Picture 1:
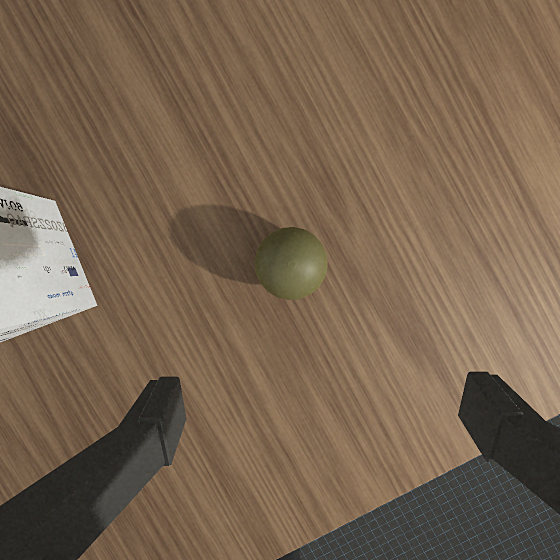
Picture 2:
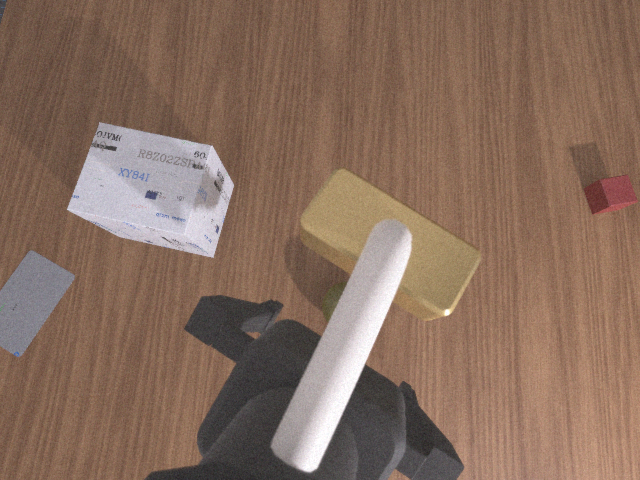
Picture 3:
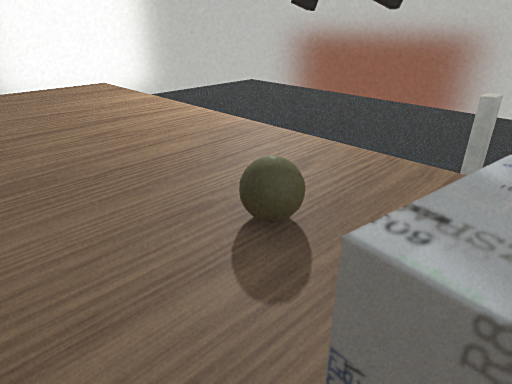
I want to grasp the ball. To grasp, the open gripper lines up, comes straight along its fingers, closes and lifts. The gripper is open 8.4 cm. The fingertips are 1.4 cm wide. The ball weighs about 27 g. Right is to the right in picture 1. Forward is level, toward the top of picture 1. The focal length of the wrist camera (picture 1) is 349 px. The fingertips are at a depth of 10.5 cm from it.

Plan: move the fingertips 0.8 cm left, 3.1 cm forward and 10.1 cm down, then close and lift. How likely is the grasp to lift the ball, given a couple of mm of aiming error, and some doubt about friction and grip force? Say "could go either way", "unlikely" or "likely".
could go either way
